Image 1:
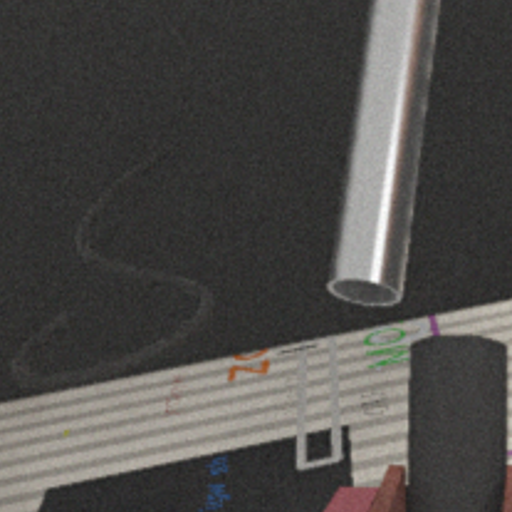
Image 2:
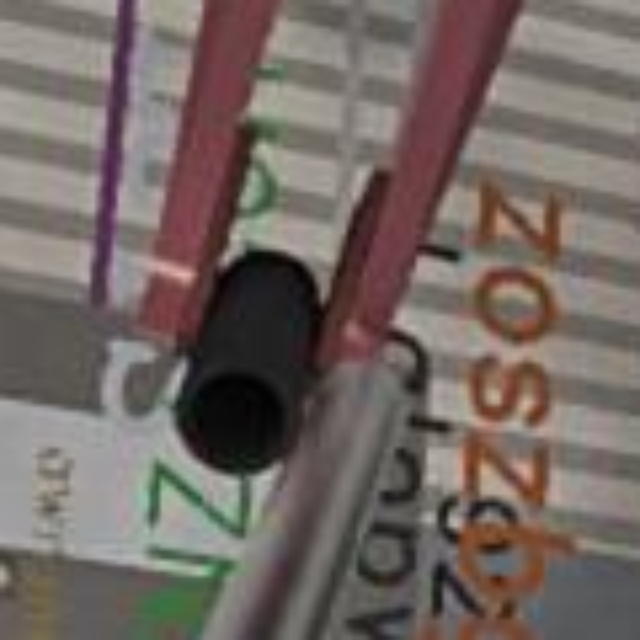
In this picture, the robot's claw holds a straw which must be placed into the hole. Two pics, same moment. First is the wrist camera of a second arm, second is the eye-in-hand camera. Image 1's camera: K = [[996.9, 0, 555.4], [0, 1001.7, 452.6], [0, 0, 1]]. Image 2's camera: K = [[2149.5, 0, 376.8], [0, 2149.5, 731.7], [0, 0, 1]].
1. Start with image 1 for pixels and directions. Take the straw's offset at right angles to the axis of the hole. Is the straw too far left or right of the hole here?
left

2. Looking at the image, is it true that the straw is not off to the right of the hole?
Yes

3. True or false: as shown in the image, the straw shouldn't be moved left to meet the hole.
True

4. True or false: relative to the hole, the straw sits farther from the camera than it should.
False

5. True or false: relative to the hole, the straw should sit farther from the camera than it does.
True

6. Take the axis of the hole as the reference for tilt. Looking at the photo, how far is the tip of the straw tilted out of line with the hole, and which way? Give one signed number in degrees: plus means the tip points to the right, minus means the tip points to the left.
-6°
